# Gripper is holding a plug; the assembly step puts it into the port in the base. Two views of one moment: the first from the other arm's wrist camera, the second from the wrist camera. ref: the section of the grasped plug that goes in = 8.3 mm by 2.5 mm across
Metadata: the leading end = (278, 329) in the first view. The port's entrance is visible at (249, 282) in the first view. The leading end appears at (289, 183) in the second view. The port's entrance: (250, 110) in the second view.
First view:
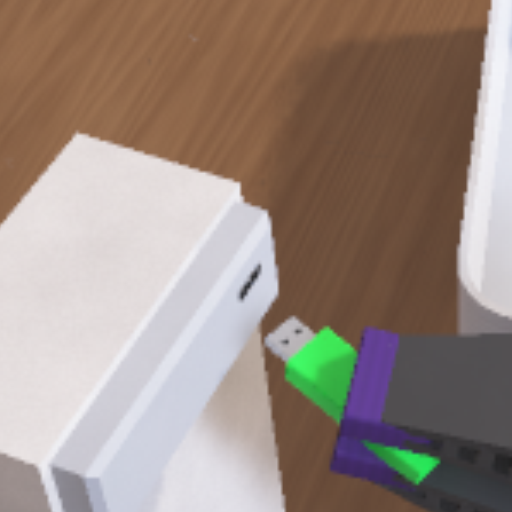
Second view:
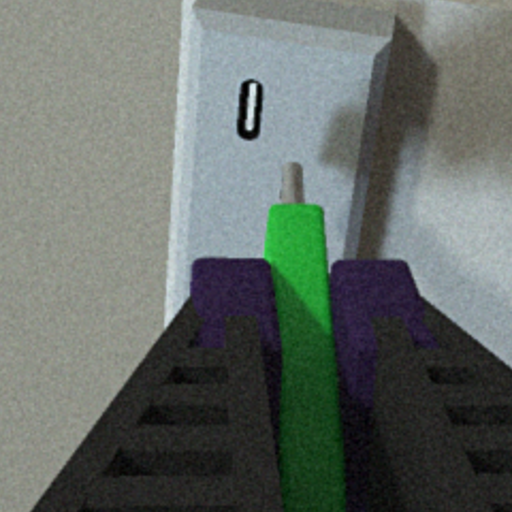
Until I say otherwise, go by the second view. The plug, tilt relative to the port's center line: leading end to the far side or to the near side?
near side

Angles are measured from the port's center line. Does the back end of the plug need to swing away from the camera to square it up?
No

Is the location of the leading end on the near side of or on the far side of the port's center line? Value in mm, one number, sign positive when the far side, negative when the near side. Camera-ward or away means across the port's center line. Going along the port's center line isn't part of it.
3.1

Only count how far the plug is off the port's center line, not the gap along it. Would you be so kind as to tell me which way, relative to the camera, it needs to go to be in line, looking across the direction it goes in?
Toward the camera

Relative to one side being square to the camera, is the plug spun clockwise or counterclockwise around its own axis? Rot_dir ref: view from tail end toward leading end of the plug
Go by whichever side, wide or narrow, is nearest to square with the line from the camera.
clockwise

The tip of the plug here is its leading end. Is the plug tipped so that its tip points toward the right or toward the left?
Its tip points toward the left.

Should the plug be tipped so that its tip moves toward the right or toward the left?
Its tip should move toward the right.

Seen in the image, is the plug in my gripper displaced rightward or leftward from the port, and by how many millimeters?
Rightward, 6.8 mm
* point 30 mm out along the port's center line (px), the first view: (391, 328)
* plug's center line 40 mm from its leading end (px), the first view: (435, 459)
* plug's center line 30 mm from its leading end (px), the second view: (303, 434)
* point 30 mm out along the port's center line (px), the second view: (195, 273)
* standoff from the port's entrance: 7.7 mm
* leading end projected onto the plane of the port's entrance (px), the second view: (298, 146)
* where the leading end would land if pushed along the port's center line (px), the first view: (243, 317)

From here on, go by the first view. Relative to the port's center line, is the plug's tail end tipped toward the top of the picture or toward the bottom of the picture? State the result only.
down

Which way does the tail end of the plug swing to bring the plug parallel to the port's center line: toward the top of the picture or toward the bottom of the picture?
up
